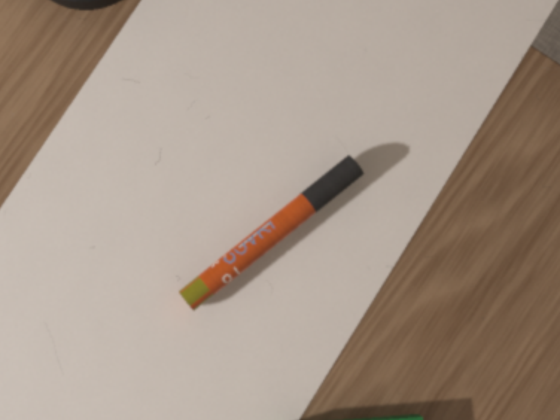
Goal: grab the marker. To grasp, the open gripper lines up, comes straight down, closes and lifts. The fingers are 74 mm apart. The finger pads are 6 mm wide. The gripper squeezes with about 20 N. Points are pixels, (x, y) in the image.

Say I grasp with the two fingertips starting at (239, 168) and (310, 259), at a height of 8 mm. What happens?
It's held firmly, and lifts cleanly.
